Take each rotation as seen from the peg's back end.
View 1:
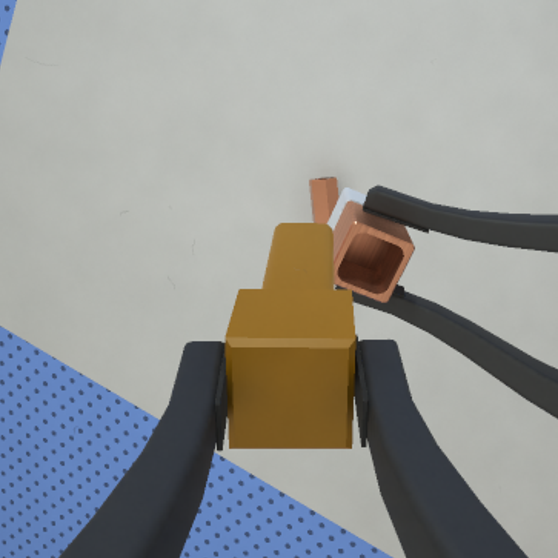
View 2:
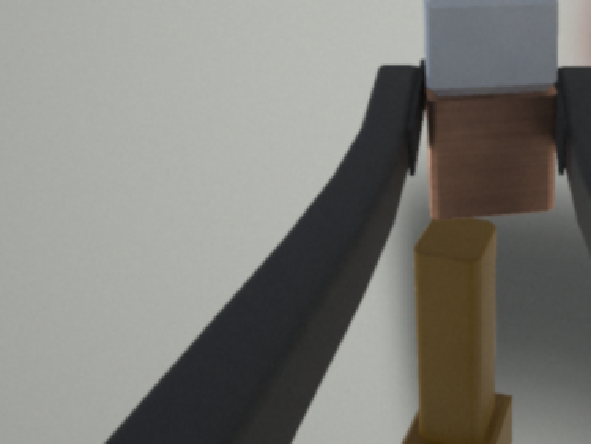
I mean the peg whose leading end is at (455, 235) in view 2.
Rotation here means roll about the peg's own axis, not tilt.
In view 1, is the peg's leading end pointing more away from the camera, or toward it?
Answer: Away
